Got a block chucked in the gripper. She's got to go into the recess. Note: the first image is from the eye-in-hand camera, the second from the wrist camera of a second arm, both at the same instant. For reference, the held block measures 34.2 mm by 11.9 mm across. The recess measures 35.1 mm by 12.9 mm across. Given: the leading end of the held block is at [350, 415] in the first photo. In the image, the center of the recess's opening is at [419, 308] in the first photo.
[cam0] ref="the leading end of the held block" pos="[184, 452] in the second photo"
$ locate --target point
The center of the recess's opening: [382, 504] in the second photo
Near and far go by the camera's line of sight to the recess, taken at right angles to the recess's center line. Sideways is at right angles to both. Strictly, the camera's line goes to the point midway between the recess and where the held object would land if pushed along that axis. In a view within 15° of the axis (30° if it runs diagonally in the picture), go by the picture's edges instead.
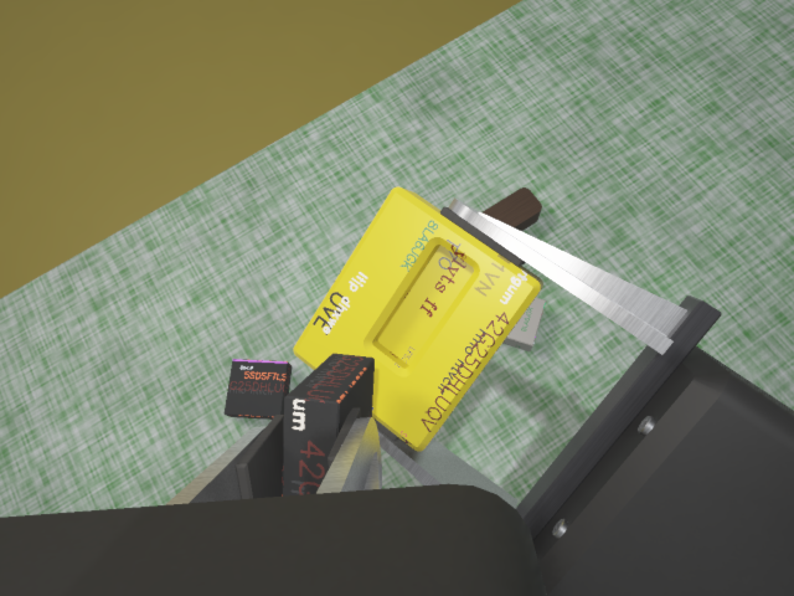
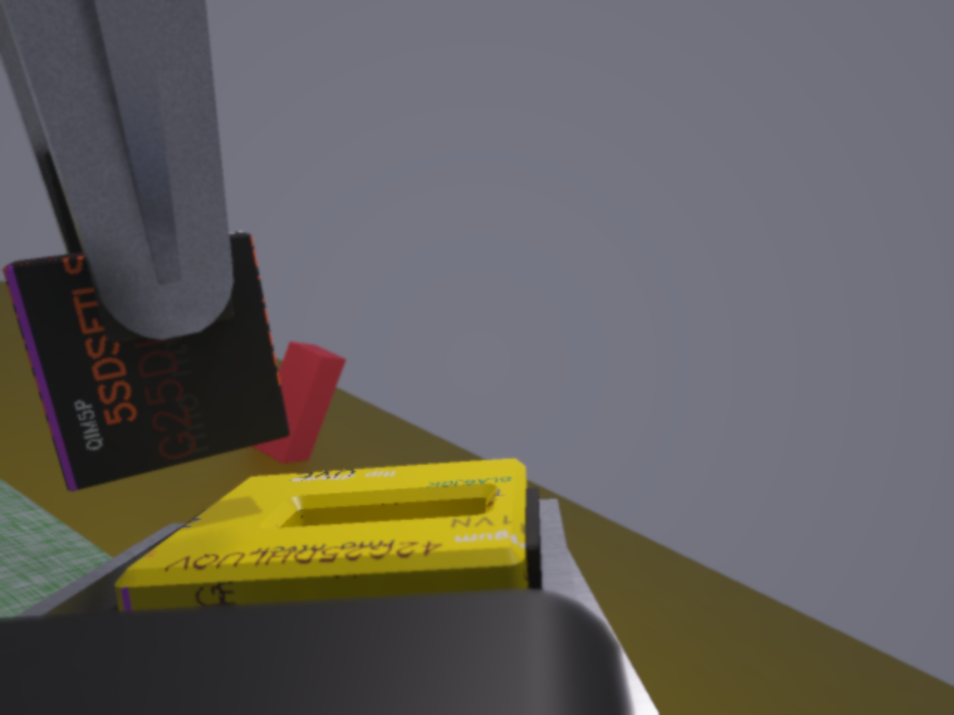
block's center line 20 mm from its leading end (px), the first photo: [329, 446]
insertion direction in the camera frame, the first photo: [0.30, -0.08, 0.95]
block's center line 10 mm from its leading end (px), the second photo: [170, 396]
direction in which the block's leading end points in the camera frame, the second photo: [0.10, 0.96, 0.27]
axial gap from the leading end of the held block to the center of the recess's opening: 12.4 mm
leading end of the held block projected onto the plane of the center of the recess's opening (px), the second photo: [194, 522]
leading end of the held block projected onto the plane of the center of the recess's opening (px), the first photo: [366, 404]
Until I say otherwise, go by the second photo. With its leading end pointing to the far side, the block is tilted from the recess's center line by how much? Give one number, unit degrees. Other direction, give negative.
8.1
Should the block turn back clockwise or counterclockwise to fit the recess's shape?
clockwise
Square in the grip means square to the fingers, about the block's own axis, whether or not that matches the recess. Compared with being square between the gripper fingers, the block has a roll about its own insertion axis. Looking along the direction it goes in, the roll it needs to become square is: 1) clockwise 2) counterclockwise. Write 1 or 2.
2
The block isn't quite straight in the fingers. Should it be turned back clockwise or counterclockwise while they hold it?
It should be turned back counterclockwise, 10.5 degrees.
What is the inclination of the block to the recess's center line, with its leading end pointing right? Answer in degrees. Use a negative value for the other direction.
3.4
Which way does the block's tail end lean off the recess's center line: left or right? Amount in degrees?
left, 3.4°
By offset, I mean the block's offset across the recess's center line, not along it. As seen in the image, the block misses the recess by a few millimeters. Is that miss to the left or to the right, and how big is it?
To the left, 31.2 mm
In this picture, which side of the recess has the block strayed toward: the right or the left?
It has strayed toward the left.
